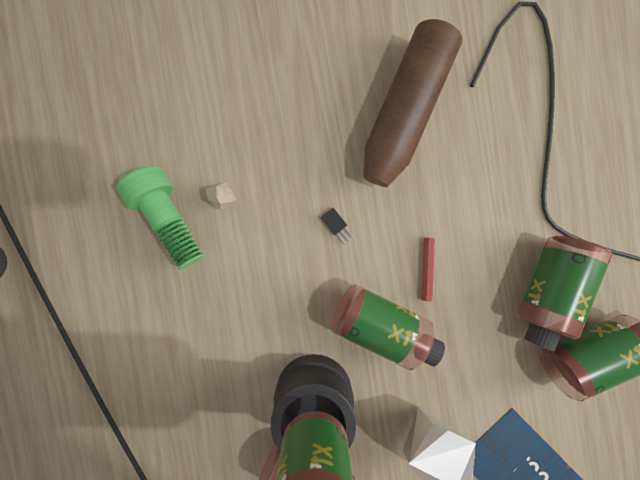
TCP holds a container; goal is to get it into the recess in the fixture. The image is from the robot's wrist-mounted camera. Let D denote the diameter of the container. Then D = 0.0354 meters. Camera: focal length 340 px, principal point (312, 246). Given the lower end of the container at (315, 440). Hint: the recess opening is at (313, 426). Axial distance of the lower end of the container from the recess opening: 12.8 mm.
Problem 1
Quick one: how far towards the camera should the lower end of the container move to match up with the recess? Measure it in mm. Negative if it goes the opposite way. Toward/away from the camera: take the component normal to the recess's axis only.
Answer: 0.6
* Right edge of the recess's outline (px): (345, 427)
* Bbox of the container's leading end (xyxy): [286, 413, 343, 468]
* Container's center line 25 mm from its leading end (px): (314, 472)
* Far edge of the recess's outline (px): (312, 458)
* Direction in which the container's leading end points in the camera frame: [0.01, -0.03, 1.00]
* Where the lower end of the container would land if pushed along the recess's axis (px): (315, 427)
